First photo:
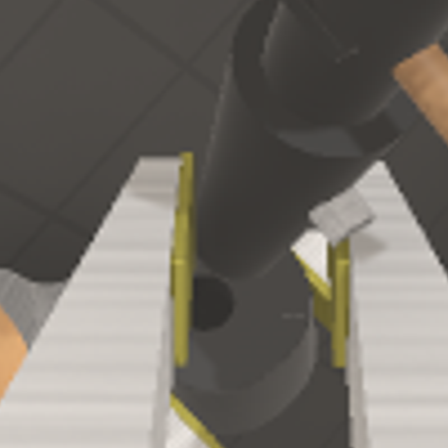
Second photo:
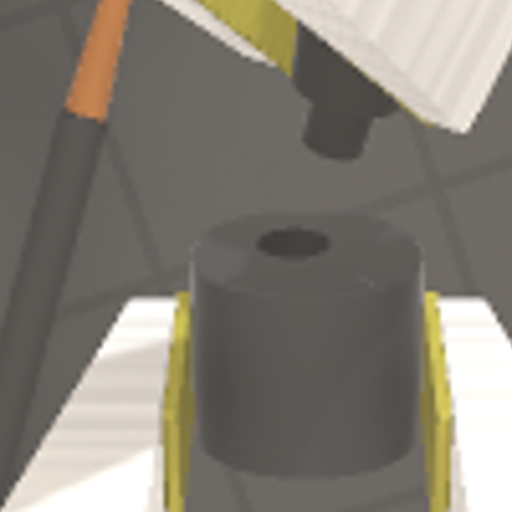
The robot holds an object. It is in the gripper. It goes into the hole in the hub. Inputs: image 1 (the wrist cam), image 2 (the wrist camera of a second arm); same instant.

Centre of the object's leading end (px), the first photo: [226, 256]
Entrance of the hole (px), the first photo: [205, 302]
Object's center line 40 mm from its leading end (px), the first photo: [331, 63]
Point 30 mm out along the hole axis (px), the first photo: [178, 186]
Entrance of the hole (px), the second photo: [293, 243]
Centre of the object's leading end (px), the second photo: [333, 143]
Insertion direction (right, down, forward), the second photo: [0.00, 0.91, 0.42]
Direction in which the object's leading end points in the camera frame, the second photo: [-0.22, 0.80, 0.55]
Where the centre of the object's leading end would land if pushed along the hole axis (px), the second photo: [332, 246]
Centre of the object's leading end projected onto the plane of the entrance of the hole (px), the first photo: [231, 287]

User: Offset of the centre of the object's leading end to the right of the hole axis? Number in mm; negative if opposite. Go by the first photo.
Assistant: 3.0

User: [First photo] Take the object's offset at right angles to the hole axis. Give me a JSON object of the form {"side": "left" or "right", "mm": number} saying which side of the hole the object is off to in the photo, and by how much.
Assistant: {"side": "right", "mm": 3.0}

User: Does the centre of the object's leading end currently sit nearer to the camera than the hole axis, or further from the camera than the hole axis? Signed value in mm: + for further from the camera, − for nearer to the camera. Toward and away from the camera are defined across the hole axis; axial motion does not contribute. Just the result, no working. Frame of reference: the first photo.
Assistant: 1.0

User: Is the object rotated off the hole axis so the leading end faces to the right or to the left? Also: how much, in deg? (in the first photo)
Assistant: Left, 16°

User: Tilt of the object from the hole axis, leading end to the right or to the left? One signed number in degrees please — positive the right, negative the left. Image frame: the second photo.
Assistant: -13
